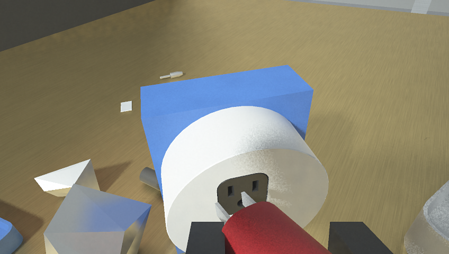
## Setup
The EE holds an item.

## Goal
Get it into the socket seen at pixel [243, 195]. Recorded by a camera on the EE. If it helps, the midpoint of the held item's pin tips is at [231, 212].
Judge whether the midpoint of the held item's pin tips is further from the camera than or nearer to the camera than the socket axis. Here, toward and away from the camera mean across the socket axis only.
Nearer
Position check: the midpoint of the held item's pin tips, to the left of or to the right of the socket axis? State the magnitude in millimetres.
7.8 mm left
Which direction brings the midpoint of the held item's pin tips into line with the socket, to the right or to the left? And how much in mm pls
7.8 mm right
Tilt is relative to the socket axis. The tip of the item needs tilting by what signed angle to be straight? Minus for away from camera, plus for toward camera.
+14°
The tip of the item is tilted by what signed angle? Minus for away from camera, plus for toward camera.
-14°
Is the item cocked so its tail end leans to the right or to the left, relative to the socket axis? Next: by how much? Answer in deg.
17° right
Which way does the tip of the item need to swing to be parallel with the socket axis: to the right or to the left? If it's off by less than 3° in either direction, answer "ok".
Right
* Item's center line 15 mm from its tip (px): [249, 232]
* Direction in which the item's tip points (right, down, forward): [-0.43, -0.28, 0.86]
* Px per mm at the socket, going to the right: 2.0
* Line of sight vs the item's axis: 43°
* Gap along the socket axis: 15.6 mm
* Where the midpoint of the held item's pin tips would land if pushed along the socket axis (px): [223, 186]
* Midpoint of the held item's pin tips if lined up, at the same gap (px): [253, 221]
